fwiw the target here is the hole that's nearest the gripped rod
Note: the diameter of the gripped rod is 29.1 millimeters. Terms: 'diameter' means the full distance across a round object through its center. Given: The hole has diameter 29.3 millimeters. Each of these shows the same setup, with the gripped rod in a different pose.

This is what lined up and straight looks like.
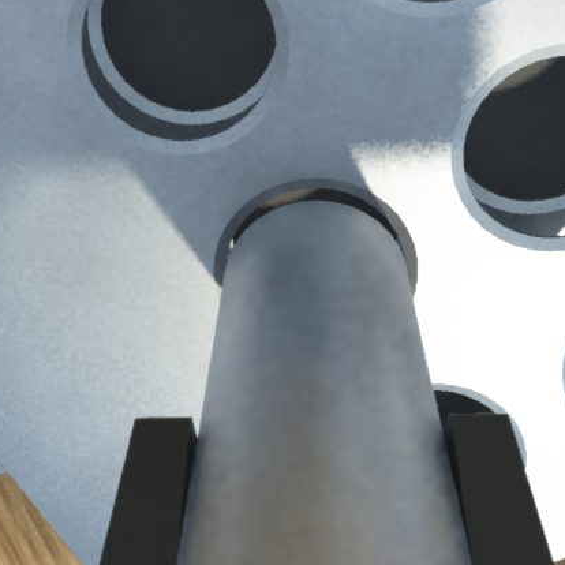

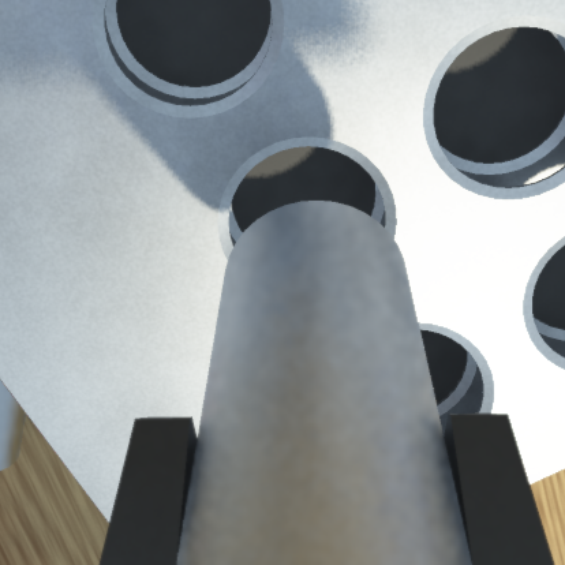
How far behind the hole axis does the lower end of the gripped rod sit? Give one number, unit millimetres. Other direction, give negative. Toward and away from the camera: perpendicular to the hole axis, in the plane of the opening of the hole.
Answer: 0.0
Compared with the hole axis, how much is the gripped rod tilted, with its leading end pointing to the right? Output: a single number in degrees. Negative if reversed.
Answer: 3.1
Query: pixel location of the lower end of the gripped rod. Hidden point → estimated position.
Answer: x=315, y=280
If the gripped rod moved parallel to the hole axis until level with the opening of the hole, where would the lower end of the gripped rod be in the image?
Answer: x=306, y=223

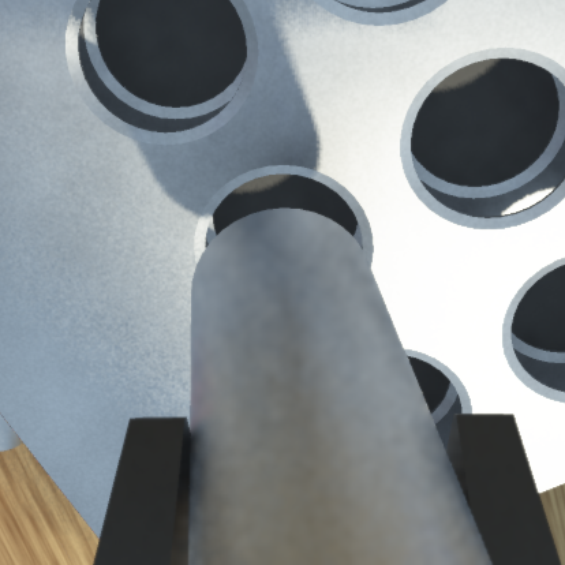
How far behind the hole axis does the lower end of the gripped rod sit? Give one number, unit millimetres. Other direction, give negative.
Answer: -4.1
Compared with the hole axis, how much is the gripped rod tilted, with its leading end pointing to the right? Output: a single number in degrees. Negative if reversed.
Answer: -5.7
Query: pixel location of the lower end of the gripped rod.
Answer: x=281, y=289
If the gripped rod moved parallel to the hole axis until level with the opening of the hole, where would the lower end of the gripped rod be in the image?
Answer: x=284, y=229

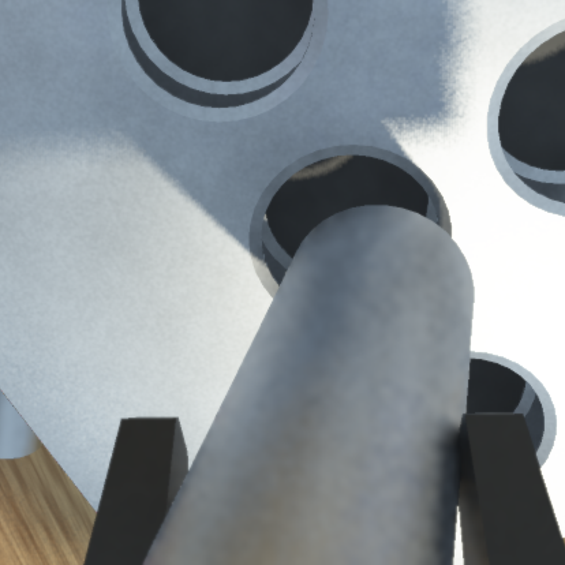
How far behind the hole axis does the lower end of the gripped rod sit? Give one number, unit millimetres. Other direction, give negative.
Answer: 5.2
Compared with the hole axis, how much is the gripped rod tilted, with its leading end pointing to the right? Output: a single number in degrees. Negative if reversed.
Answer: 10.7
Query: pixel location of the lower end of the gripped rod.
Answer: x=381, y=286
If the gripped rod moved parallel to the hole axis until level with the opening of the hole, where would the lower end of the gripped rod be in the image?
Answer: x=378, y=266

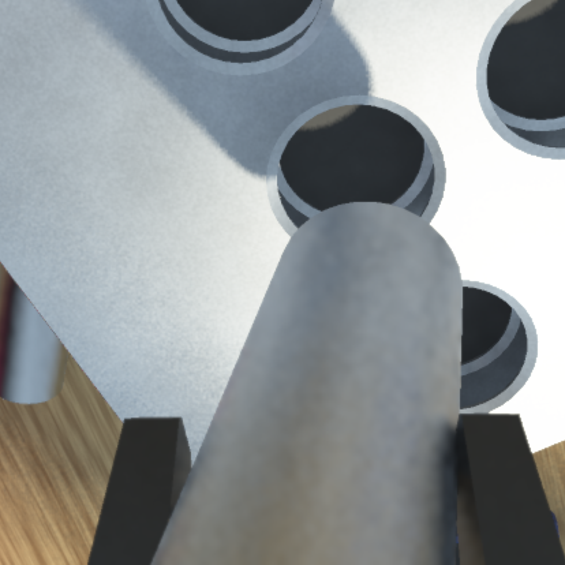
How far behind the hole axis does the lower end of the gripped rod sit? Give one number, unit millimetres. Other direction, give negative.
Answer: 4.6
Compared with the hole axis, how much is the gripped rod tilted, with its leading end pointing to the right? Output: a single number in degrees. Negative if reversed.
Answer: 9.0
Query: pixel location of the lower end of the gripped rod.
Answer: x=369, y=282
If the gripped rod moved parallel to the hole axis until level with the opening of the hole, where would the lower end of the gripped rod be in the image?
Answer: x=357, y=204

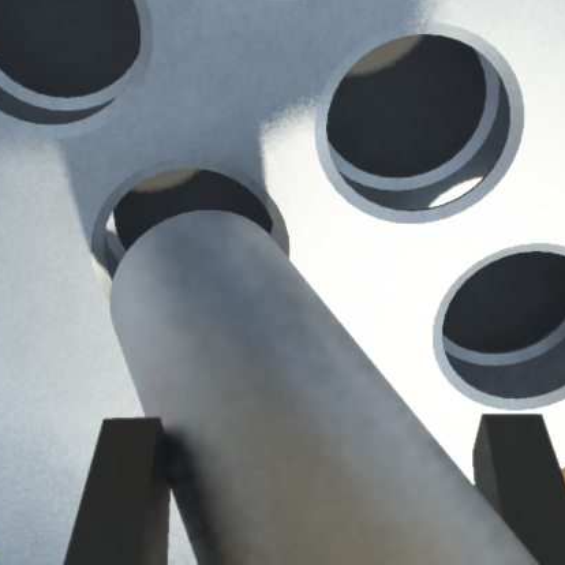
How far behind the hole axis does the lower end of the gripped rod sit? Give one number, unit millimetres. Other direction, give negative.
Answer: 2.5
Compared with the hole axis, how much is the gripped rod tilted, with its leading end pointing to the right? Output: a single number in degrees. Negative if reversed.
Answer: -14.9
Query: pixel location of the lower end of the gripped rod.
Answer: x=198, y=291
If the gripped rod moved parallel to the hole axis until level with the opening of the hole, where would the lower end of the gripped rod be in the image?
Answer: x=199, y=267

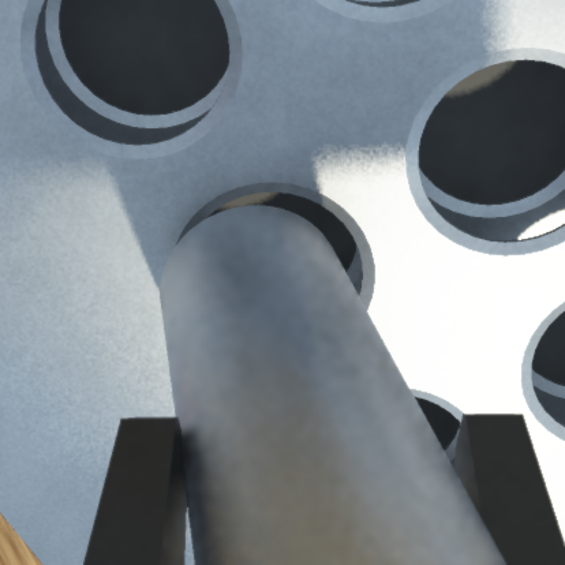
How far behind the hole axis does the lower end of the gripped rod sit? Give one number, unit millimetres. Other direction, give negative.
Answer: 0.5
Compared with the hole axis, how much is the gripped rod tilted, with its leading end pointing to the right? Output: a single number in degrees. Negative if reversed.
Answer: -10.8
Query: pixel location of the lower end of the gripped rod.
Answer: x=249, y=286
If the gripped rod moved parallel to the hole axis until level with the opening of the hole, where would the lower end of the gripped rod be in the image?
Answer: x=250, y=279

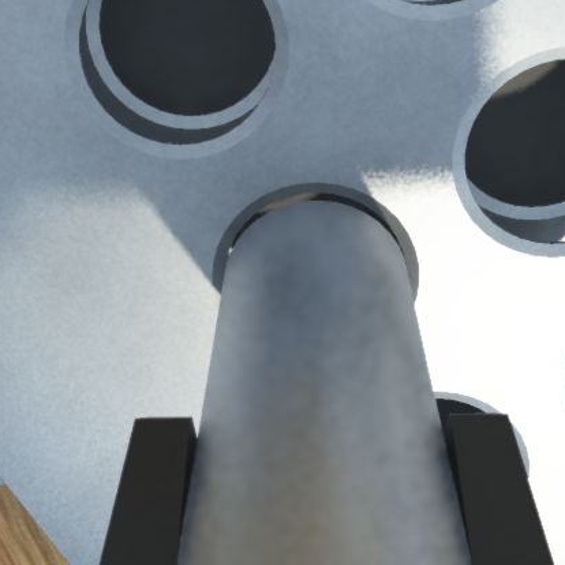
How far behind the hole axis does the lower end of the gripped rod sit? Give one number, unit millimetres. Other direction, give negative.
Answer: 0.0
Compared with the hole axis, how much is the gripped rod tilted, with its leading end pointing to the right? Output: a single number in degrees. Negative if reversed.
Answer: 0.0
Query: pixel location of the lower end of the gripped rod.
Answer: x=315, y=280
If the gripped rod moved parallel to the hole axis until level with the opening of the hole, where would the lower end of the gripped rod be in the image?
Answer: x=315, y=279
